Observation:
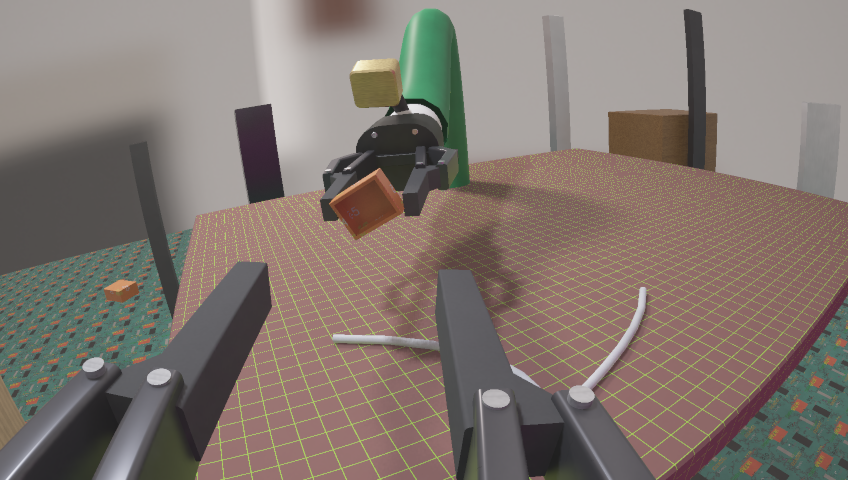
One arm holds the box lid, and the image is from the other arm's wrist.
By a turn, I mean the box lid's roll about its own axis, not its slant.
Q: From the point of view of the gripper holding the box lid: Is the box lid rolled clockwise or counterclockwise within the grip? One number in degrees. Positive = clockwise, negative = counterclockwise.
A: 27
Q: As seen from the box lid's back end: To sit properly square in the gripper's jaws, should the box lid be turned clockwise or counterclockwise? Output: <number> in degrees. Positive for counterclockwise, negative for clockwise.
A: 27
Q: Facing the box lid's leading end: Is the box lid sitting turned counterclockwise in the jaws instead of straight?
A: yes
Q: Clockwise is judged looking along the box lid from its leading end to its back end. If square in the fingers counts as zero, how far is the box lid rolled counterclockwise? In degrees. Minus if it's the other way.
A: 27
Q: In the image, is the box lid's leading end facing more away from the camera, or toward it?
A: toward
